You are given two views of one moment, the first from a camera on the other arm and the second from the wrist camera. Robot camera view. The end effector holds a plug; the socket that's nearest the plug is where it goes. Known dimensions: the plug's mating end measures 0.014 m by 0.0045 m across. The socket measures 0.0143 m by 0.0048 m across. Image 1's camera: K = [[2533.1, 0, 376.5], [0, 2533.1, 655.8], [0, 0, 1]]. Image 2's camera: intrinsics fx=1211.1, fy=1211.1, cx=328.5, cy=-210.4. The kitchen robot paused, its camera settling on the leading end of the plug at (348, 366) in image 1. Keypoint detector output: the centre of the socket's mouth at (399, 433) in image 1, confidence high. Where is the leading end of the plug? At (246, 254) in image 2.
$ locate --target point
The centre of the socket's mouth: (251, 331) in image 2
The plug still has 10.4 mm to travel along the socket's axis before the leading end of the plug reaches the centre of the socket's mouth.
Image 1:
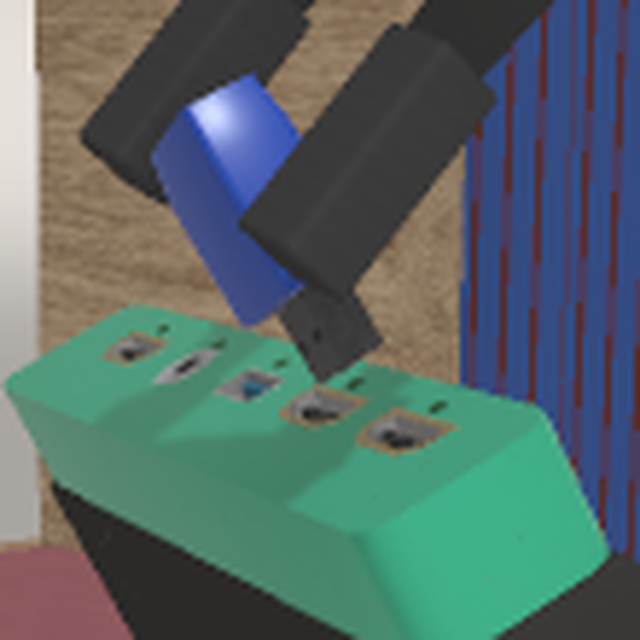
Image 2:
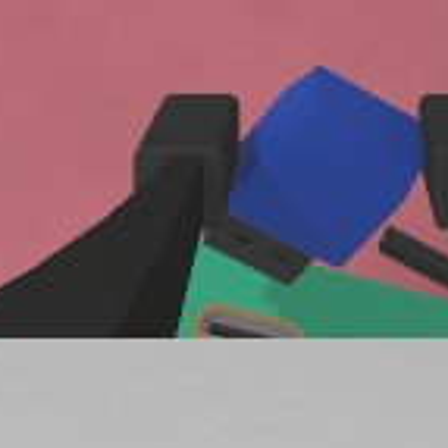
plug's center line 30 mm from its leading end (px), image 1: (199, 115)
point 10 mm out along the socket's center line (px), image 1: (359, 352)
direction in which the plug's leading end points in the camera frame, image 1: [0.51, 0.86, 0.07]
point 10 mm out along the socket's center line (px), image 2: (269, 279)
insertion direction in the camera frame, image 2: [-0.28, 0.88, 0.38]
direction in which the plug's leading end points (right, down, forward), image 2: [-0.56, 0.74, 0.37]
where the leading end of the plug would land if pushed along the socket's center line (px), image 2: (228, 308)
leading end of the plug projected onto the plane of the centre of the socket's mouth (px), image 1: (391, 451)
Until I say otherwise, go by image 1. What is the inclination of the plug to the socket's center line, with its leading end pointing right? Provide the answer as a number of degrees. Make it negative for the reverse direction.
4
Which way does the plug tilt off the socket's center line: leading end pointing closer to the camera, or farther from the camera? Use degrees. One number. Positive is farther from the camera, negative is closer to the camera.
-18
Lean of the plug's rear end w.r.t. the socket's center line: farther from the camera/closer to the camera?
farther
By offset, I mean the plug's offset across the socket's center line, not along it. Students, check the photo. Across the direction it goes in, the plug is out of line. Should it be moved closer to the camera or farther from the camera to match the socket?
Farther
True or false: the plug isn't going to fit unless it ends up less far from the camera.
False
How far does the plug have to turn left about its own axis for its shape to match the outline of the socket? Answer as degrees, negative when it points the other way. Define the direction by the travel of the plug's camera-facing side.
3
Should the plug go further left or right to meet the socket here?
right
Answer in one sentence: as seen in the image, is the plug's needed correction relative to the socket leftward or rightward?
Its needed correction is rightward.
